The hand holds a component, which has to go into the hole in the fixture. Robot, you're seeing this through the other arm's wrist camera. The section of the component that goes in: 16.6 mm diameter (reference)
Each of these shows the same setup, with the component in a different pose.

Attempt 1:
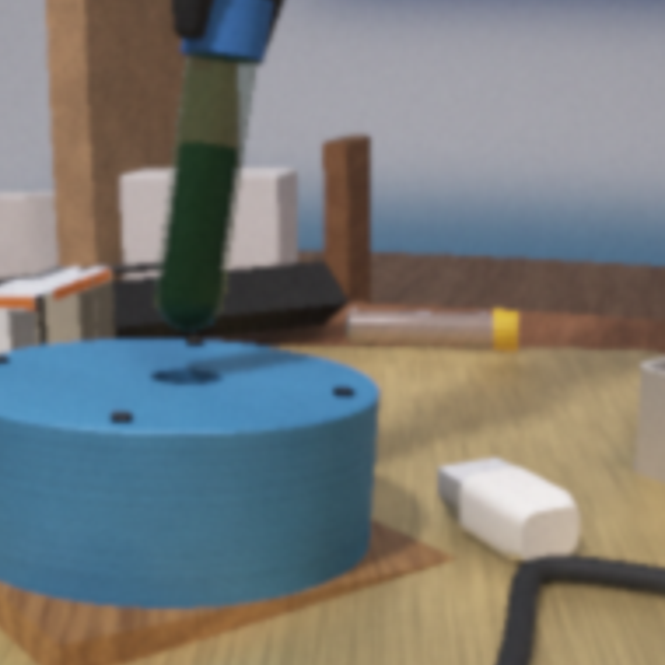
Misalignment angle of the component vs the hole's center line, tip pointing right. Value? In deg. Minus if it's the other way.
-6
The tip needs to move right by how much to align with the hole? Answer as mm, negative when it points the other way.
0.8

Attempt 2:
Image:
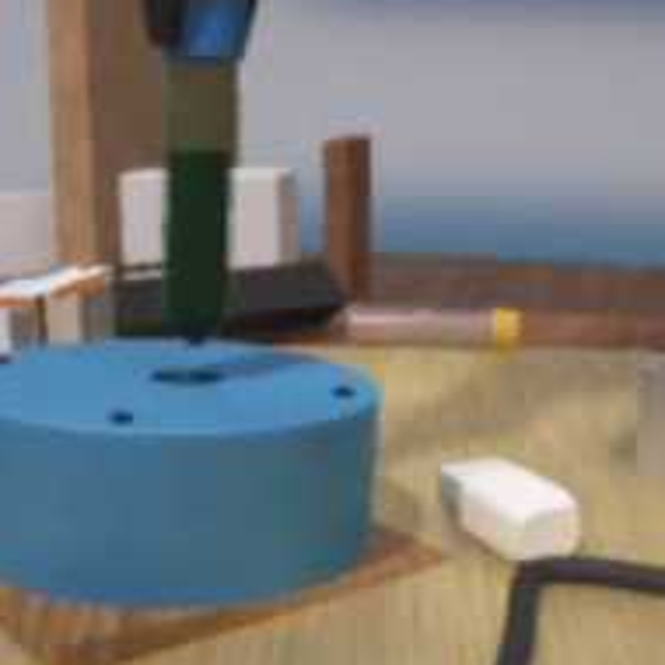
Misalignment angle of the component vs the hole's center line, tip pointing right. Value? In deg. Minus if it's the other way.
1
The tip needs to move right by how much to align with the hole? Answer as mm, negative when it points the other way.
-1.8
